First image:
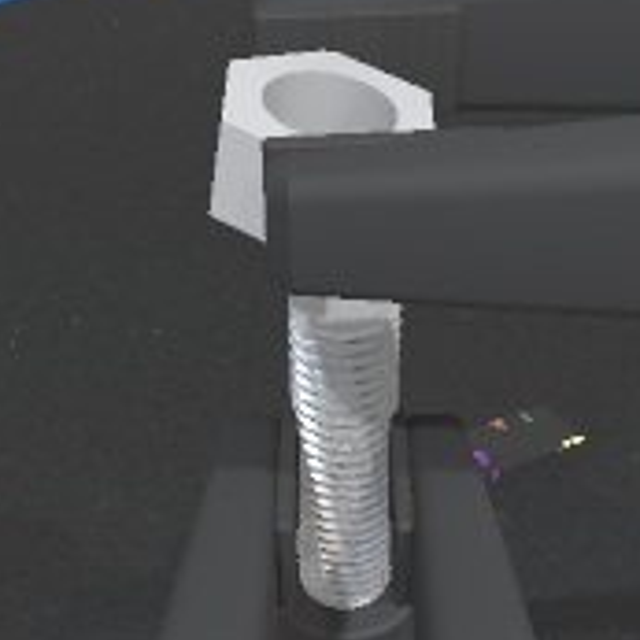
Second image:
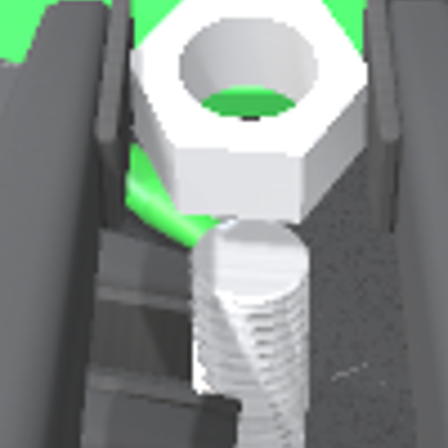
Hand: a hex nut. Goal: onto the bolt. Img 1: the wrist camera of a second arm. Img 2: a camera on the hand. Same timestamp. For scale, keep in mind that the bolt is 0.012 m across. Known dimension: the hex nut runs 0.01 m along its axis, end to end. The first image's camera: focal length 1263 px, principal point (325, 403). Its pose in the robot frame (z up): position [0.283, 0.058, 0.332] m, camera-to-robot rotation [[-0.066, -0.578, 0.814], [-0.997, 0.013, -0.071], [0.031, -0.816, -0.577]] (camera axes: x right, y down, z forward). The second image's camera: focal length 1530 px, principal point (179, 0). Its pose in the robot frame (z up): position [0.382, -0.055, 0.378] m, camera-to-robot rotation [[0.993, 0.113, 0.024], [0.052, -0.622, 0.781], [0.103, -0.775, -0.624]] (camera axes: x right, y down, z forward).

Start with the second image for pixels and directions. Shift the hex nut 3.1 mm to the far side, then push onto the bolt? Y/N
No. That move goes the wrong way. Tilt the hex nut's back end 10 degrees to the far side, pivoting on its leading end. Move the hex nut 3.1 mm to the near side. Then push it straight on.
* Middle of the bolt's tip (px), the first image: (344, 299)
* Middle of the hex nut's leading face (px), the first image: (312, 199)
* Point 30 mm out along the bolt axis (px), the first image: (343, 28)
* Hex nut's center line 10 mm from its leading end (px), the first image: (330, 107)
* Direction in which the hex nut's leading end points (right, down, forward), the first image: [-0.17, 0.73, 0.66]
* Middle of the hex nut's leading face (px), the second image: (247, 137)
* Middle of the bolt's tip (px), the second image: (250, 256)
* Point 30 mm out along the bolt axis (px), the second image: (250, 7)
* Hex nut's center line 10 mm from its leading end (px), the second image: (248, 67)
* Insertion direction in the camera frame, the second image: [0.03, 0.81, 0.58]
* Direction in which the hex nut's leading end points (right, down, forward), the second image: [0.03, 0.70, 0.72]
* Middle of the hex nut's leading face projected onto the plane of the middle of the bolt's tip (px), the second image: (247, 234)
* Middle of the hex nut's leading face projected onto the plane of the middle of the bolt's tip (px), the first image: (314, 302)
